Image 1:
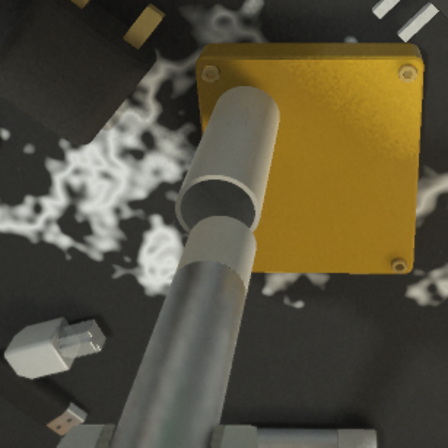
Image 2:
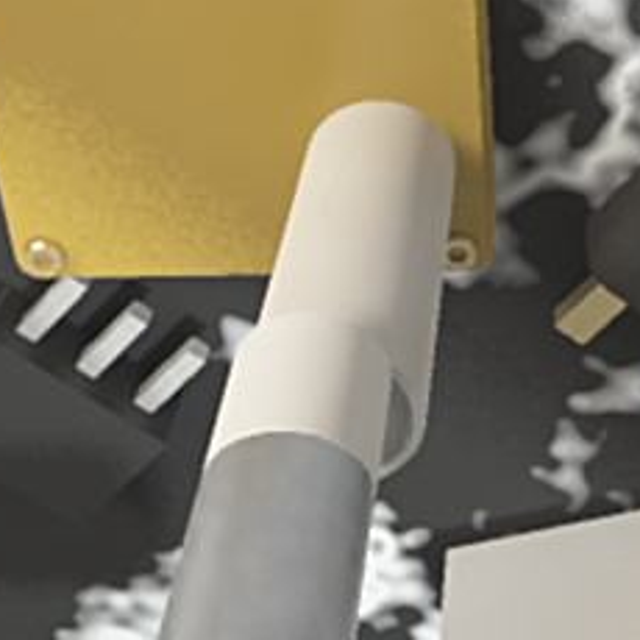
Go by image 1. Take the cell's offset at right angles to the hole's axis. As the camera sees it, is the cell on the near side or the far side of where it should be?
the far side
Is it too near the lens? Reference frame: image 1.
No
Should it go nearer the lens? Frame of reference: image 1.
Yes
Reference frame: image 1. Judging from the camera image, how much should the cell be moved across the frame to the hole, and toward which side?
3.6 mm toward the left
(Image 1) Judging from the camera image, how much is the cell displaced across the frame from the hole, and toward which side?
3.6 mm toward the right
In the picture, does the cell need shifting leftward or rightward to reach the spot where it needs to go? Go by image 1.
It needs shifting leftward.
